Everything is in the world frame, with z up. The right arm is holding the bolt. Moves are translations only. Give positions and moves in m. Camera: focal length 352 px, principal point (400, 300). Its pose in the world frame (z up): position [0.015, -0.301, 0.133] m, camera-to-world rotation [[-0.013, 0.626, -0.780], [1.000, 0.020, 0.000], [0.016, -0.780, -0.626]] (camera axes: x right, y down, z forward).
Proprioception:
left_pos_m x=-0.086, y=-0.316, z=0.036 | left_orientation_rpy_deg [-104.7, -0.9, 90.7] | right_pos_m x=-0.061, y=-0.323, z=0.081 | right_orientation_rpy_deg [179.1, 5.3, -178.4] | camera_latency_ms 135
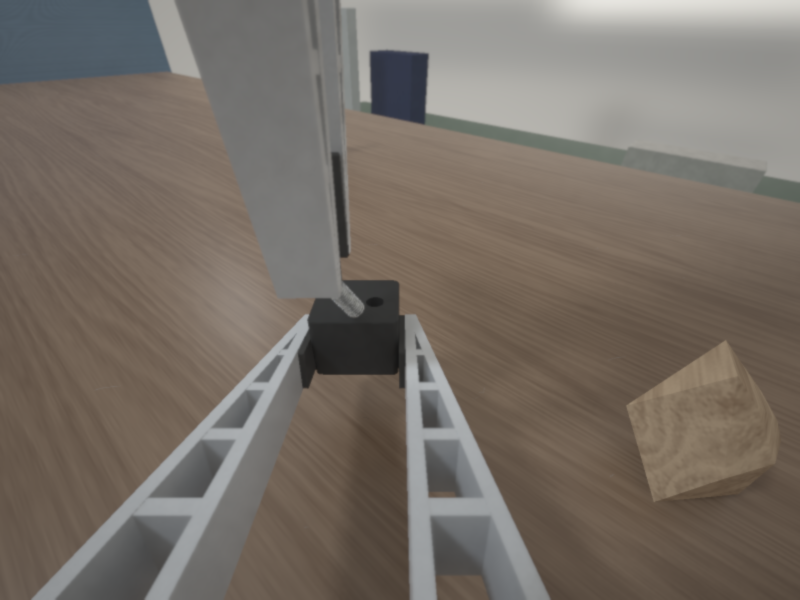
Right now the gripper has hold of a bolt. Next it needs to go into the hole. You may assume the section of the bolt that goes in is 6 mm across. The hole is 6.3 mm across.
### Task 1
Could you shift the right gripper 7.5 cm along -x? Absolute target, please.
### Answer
x=-0.136, y=-0.323, z=0.081
